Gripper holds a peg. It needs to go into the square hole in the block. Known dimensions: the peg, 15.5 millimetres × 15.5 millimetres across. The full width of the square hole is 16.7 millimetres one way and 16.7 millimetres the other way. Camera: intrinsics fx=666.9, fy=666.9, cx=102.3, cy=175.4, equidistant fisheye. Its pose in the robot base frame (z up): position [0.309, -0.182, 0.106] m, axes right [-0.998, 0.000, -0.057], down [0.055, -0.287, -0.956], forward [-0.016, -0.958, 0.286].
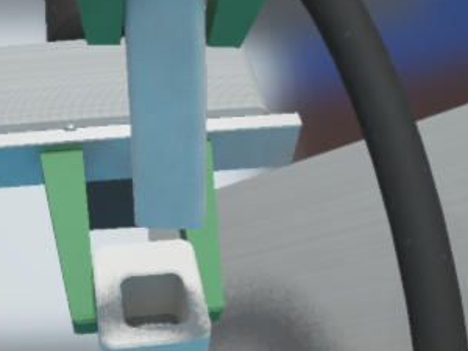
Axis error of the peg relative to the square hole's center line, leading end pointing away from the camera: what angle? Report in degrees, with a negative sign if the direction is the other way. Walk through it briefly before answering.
If it were straight, the peg would be seen about 45° from end-on
It's seen about 58° from end-on
Its tail end leans 58 - 45 = 13° further from the camera, so its leading end points nearer to the camera
So: -13
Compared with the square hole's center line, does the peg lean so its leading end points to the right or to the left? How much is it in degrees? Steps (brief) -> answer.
Leading end at (171, 210)
30 mm back along its center line: (168, 87)
If it were straight, that would be at (177, 103)
The difference has a component of 9.2 px to the left
At about 4.93 px/mm, that's 9.2 / 4.93 = 1.9 mm
Its tail end leans asin(1.9 / 30) = 4° that way, so its leading end points to the right
So: right, 4°
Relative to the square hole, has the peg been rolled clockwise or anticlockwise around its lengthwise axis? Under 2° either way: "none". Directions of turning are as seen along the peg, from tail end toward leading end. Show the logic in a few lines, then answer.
Across its leading end, its midline runs from (137, 209) to (205, 211)
Matched to the square hole, that would run from (137, 213) to (204, 206)
So it's rolled about 14° clockwise
So: clockwise
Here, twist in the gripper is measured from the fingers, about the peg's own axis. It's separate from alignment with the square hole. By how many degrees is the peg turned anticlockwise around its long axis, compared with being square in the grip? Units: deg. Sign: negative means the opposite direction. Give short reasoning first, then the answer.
Across its leading end, its midline runs from (137, 209) to (205, 211)
Square in the fingers, that would run from (137, 212) to (204, 207)
So it's rolled about 10° clockwise
So: -10
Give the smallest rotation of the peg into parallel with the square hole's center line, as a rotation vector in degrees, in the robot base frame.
[-13, -1, 1]
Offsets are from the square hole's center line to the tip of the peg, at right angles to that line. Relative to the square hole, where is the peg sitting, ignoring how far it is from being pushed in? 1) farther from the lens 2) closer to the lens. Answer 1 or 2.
1
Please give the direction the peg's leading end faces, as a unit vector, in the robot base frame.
[-0.03, -0.72, -0.70]
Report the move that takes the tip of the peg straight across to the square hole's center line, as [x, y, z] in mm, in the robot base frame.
[3.4, 1.7, -2.8]
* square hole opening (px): (154, 298)
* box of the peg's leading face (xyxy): [133, 191, 206, 230]
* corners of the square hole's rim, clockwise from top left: (118, 275), (181, 270), (192, 321), (125, 327)
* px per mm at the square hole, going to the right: 3.9
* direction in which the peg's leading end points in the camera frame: [0.07, 0.87, 0.49]
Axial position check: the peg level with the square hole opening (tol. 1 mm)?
no
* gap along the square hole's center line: 28.3 mm
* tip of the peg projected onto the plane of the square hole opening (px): (166, 287)
